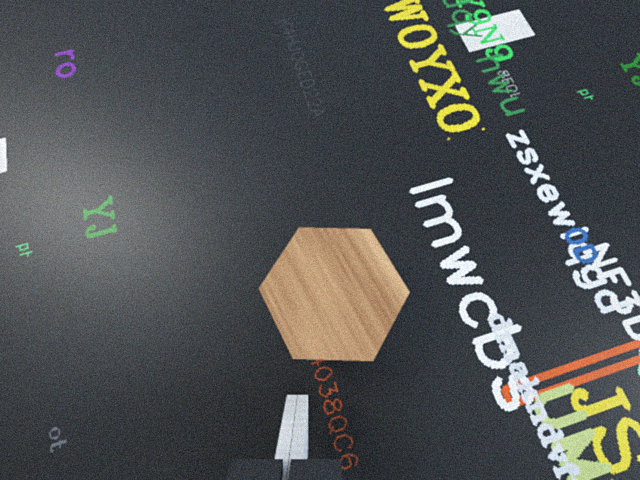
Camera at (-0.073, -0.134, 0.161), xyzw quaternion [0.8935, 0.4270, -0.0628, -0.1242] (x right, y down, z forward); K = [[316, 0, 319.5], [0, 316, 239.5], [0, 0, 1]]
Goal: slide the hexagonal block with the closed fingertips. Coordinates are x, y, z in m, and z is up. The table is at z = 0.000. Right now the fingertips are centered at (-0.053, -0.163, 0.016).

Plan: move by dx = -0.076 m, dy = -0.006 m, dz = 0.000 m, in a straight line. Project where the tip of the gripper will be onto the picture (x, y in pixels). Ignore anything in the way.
(186, 281)

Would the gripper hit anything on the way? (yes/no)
no

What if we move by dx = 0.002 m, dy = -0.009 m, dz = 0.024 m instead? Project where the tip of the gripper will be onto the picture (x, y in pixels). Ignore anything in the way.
(274, 460)

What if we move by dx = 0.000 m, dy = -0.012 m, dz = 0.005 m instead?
(271, 443)

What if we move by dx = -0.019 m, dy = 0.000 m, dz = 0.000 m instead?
(270, 378)

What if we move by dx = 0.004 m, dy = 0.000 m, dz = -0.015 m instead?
(306, 417)

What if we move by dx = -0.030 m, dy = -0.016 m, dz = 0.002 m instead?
(221, 383)
